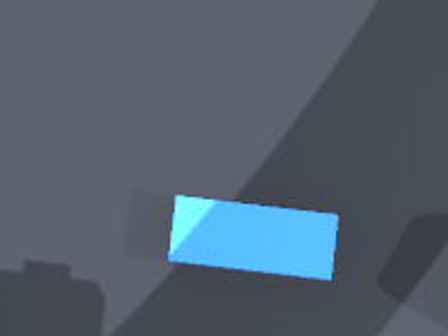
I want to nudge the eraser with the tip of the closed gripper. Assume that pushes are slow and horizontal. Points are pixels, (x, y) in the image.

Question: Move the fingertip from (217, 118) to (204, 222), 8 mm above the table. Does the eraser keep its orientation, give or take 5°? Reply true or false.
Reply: false
